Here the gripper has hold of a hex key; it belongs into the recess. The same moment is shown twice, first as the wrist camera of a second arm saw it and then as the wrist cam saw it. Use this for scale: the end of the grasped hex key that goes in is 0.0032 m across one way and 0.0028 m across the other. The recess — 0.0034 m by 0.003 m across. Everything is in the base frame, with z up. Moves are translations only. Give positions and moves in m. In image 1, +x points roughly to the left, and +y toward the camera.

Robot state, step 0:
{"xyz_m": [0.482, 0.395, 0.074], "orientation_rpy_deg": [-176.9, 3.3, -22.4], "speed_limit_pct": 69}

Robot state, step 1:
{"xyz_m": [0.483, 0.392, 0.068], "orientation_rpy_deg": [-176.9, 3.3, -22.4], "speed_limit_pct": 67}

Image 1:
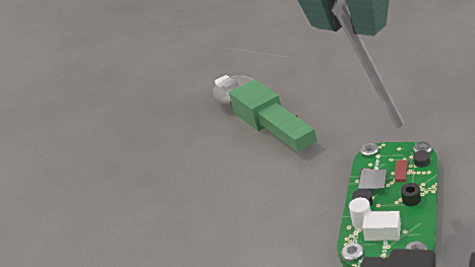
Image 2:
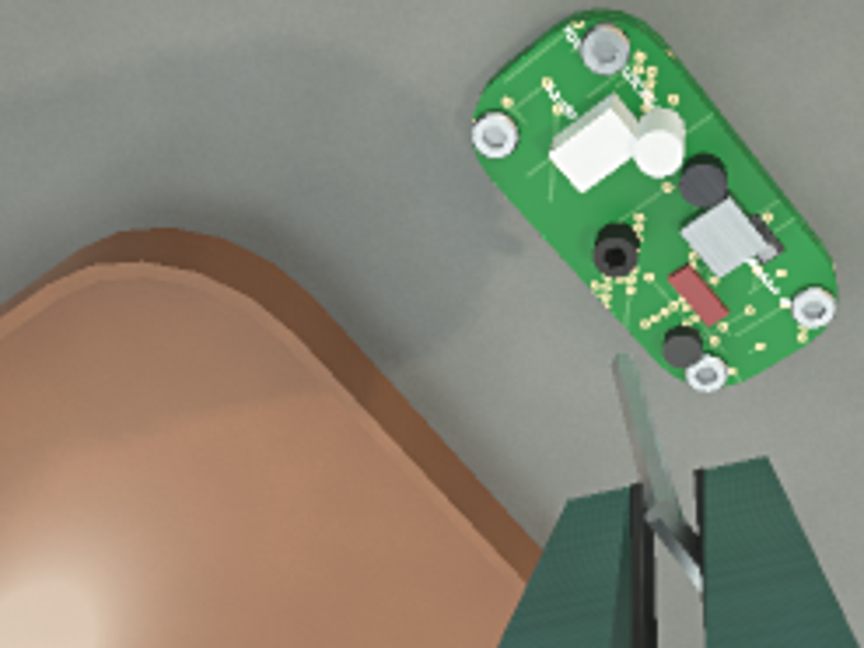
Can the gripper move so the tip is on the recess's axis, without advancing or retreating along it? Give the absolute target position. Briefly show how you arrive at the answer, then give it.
Now at [0.483, 0.392, 0.068]
Move by [-0.001, 0.003, 0.000]
x: 0.483 - 0.001 = 0.482
y: 0.392 + 0.003 = 0.395
z: 0.068 + 0.000 = 0.068
So: [0.482, 0.395, 0.068]
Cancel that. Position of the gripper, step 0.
[0.482, 0.395, 0.074]
